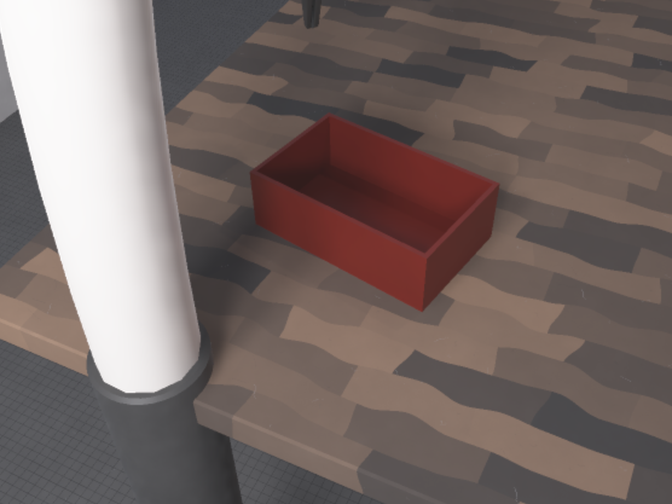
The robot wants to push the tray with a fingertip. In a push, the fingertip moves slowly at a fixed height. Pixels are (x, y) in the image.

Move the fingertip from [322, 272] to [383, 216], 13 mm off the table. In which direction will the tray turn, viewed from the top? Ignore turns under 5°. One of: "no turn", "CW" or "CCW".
CCW
